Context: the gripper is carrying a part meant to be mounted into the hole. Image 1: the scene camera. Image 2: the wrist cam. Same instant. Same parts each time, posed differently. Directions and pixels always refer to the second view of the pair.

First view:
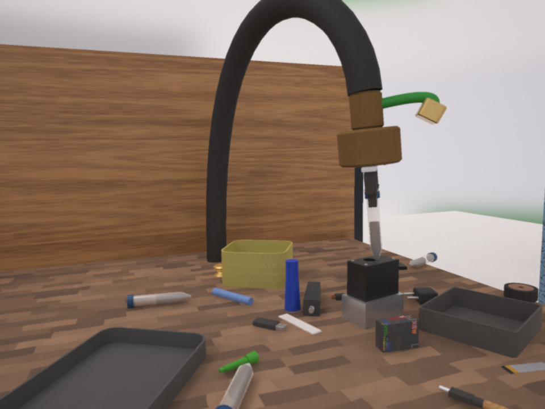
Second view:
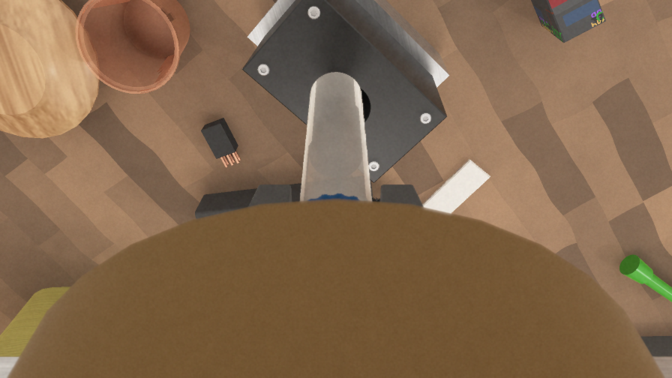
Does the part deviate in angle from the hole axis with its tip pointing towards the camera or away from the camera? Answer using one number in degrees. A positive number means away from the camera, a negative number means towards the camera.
-4

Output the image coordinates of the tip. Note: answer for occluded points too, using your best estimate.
(335, 79)

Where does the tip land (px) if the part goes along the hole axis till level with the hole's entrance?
(335, 78)

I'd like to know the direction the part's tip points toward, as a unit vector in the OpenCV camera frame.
[0.00, -0.54, 0.84]

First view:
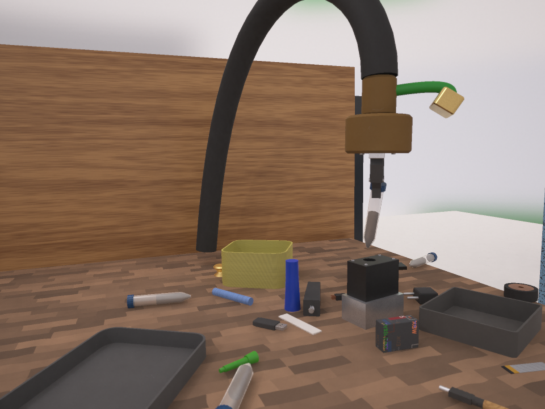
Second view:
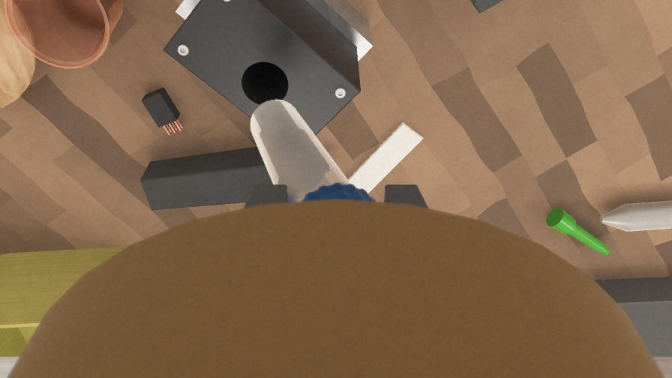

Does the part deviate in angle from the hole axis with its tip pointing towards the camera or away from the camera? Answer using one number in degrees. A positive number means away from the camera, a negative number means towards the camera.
13

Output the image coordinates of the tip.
(268, 111)

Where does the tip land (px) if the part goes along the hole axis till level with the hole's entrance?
(273, 90)

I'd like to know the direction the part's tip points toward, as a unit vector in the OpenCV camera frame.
[-0.27, -0.40, 0.88]

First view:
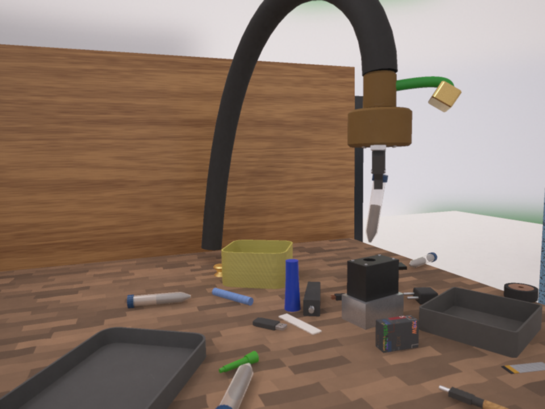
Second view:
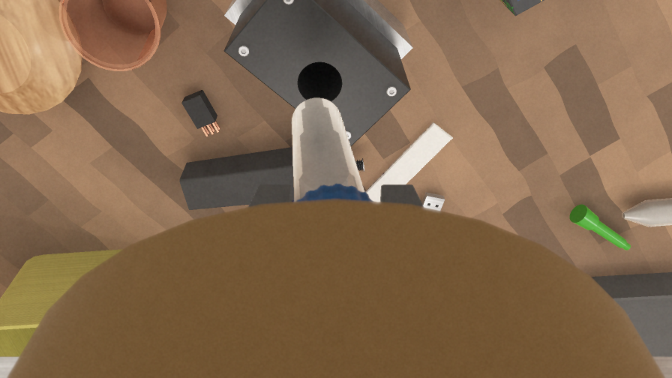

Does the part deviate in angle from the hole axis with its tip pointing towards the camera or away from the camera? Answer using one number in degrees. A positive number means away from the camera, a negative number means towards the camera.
8

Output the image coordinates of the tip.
(314, 109)

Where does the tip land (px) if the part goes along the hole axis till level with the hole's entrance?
(315, 82)

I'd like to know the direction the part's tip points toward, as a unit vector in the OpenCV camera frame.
[-0.08, -0.42, 0.91]
